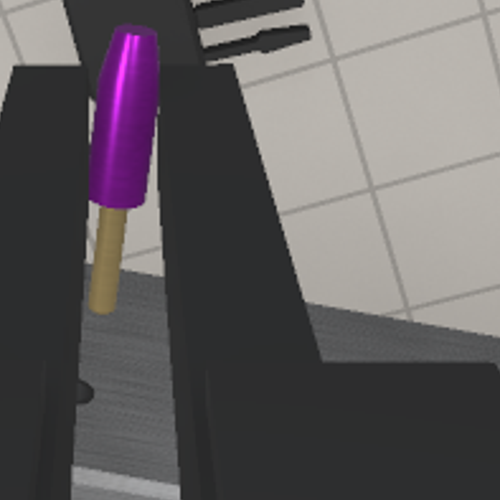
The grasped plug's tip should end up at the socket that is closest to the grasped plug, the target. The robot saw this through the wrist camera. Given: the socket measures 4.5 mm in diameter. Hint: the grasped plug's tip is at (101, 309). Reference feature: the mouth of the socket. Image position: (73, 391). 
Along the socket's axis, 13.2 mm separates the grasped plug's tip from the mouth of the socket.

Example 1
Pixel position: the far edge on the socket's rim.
(74, 381)
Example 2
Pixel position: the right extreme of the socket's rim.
(88, 394)
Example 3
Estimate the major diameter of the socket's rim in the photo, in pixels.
31
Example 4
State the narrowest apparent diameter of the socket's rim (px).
19
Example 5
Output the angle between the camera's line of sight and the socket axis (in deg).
54
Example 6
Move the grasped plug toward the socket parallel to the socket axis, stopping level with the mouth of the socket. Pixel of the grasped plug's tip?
(86, 385)
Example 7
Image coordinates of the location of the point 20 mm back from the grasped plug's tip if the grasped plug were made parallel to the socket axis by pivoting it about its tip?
(124, 186)
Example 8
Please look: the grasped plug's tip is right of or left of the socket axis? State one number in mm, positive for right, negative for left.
2
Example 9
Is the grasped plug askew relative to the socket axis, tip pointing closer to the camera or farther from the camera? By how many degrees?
2° closer
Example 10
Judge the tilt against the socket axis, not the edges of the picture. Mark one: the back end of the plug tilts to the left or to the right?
left
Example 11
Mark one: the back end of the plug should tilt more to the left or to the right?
right
